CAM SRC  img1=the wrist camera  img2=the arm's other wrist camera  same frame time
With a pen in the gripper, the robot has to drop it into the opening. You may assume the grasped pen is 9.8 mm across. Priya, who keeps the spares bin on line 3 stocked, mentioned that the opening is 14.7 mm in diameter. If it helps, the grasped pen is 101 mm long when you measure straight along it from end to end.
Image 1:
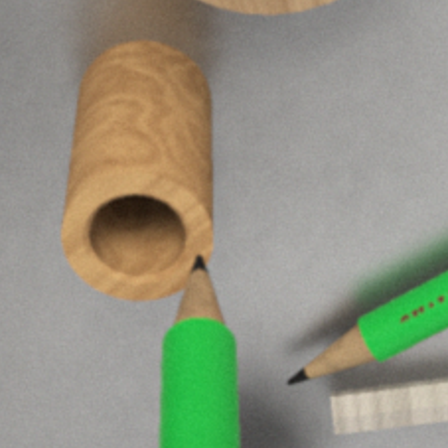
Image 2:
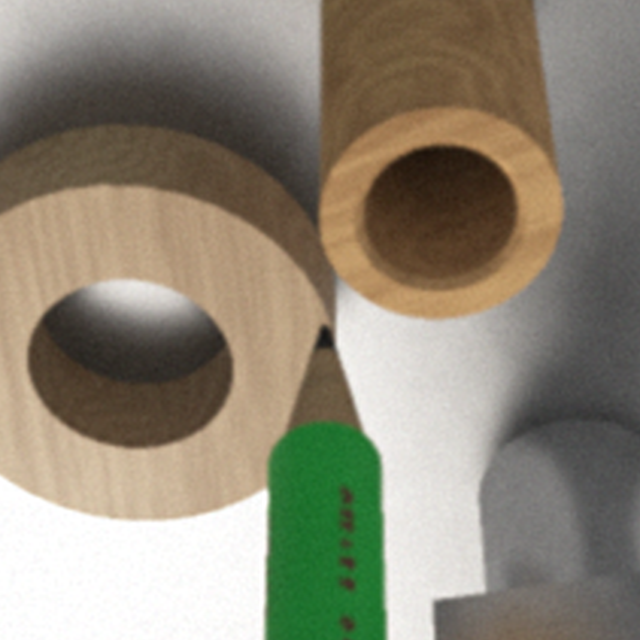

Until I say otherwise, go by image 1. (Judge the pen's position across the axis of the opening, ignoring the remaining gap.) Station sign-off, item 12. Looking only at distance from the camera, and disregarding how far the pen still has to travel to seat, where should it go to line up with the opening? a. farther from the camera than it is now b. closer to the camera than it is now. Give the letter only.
a
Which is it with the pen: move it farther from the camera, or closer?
Move it farther from the camera, 6.9 mm.
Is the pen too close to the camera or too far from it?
Too close
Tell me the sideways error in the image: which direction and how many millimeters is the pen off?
Right, 9.1 mm
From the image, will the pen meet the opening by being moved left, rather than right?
Yes
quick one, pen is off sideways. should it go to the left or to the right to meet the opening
to the left
